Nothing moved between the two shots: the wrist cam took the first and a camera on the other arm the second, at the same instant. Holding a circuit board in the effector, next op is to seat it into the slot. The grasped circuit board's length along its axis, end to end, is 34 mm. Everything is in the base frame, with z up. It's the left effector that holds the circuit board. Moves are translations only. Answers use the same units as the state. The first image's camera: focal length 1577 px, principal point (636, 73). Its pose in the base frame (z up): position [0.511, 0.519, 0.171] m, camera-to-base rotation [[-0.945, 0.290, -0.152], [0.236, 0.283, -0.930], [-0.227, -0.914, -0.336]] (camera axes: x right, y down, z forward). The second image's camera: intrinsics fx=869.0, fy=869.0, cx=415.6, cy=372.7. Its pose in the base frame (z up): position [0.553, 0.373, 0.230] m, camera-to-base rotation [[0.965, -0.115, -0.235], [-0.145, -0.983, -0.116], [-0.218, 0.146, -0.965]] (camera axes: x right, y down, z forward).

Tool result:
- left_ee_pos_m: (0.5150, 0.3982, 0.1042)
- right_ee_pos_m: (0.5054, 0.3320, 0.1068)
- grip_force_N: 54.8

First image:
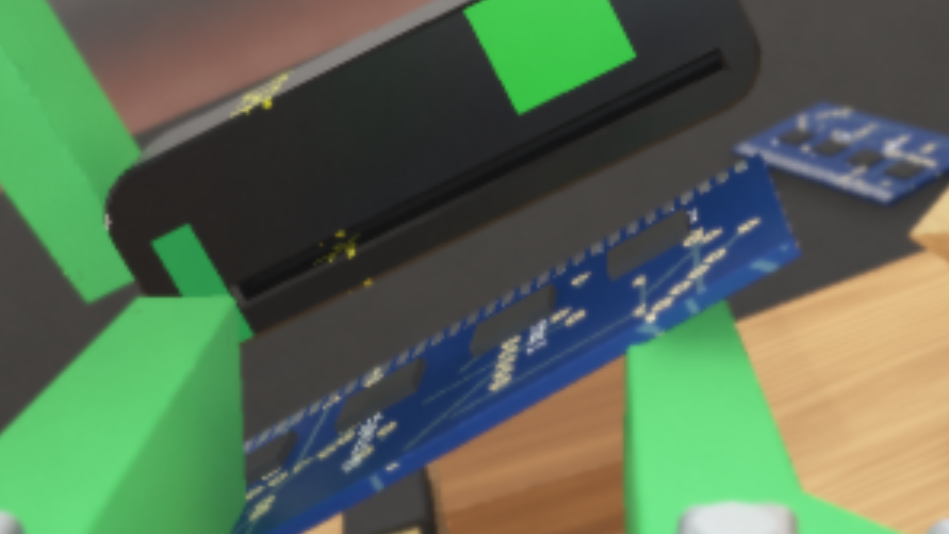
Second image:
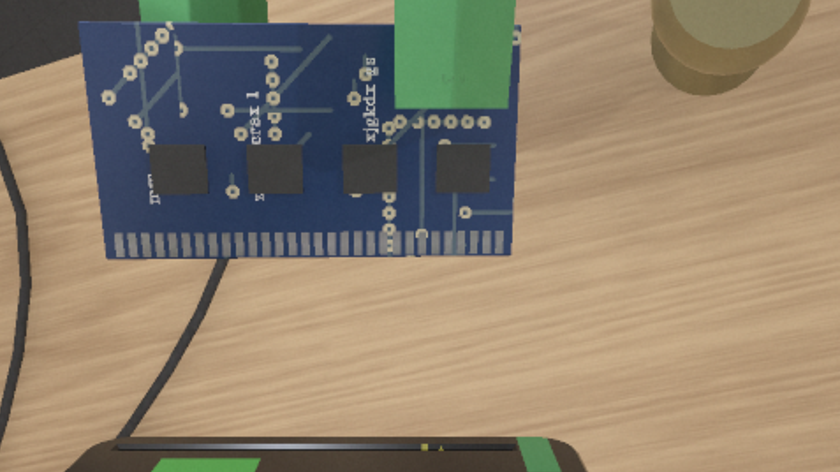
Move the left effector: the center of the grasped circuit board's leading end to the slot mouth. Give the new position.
(0.5112, 0.3686, 0.1062)
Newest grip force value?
54.8 N
